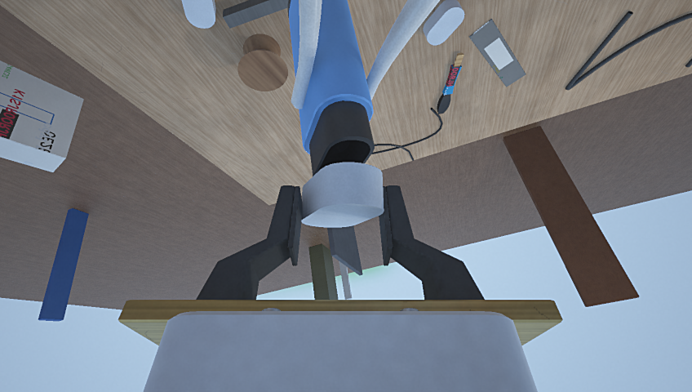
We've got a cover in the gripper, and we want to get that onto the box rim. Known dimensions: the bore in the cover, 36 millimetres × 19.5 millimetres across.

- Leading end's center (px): (339, 181)
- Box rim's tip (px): (342, 164)
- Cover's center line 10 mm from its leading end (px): (339, 206)
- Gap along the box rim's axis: 7.1 mm
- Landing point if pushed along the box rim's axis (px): (337, 166)

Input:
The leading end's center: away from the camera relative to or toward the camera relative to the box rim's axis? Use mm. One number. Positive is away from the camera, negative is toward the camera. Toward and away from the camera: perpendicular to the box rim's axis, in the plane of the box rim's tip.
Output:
1.0

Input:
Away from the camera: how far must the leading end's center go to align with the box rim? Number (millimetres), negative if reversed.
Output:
-1.0

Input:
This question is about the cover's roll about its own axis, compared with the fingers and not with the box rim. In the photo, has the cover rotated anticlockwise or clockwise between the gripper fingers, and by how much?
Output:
It has rotated 25.0° clockwise between the fingers.

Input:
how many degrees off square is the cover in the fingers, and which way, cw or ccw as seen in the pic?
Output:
25.0° cw

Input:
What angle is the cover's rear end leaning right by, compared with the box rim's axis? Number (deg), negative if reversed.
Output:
-8.8

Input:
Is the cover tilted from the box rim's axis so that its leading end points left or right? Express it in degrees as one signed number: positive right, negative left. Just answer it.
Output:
8.8

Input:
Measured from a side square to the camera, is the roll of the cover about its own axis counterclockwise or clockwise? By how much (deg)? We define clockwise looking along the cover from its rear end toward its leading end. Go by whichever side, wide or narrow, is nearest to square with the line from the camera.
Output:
Clockwise, 24.9°

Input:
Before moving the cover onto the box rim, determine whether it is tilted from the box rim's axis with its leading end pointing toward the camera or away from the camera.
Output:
Toward

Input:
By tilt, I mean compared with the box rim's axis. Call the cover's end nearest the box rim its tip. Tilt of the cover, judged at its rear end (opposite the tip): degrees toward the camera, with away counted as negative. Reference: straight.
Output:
-8.8°

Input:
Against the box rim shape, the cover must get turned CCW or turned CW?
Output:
CCW

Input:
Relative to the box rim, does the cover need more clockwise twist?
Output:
No.
